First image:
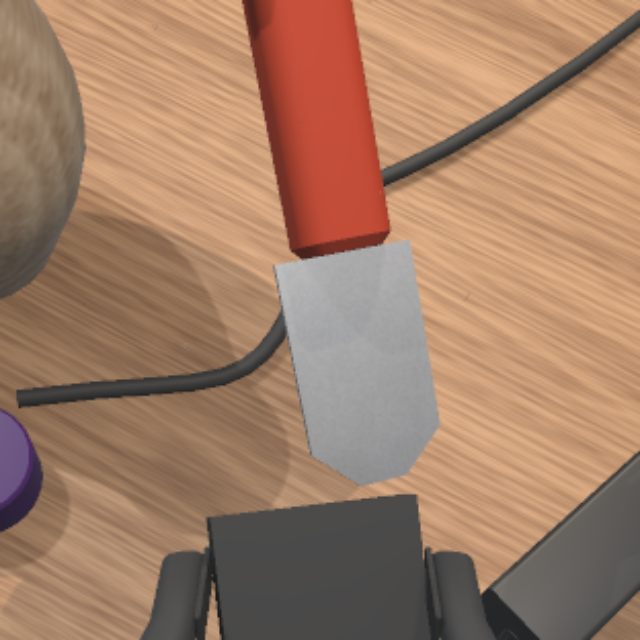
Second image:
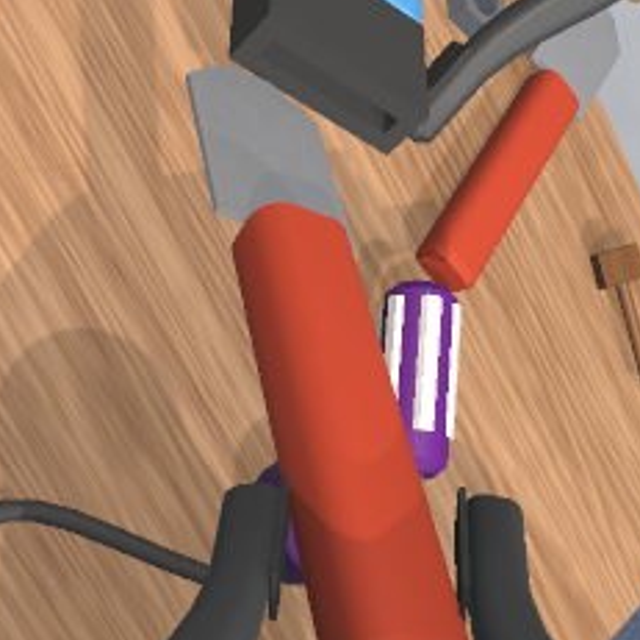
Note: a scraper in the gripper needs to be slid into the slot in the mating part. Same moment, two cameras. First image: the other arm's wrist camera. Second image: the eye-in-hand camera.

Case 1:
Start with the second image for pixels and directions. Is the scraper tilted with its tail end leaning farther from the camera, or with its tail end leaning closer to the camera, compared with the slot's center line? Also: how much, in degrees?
closer, 4.6°
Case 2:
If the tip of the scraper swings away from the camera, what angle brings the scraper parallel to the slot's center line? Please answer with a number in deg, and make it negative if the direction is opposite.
-4.6
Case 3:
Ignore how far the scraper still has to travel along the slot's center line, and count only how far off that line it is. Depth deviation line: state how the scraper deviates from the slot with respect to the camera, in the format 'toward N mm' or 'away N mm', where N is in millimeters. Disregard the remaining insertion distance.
toward 5.1 mm
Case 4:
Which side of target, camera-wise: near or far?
Near.
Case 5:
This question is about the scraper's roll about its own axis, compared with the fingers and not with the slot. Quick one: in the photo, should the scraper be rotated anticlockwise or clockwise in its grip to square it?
It should be rotated anticlockwise in its grip.
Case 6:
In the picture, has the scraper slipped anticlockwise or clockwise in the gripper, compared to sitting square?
clockwise
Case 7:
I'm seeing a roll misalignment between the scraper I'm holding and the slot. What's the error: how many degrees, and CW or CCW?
5.9° CCW
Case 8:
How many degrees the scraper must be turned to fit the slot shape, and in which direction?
5.9° clockwise
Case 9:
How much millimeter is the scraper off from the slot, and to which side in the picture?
15.5 mm to the left
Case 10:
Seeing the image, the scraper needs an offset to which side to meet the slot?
The right
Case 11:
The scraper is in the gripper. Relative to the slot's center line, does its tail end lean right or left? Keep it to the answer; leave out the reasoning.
right
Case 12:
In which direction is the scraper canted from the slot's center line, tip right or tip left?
left
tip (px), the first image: (383, 480)
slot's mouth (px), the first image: (309, 505)
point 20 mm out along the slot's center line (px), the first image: (297, 396)
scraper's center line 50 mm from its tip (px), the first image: (334, 211)
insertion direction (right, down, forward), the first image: [0.11, 0.99, 0.04]
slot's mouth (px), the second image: (331, 88)
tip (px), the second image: (246, 73)
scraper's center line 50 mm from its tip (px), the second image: (295, 266)
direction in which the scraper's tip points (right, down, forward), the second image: [-0.21, -0.76, 0.61]
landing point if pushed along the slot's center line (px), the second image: (246, 62)
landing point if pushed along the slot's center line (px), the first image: (385, 496)
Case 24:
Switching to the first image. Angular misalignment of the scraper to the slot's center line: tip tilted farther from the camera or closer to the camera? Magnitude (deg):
farther, 11.2°
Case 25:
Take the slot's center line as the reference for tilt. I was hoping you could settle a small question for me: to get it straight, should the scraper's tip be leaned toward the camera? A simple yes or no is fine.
Yes
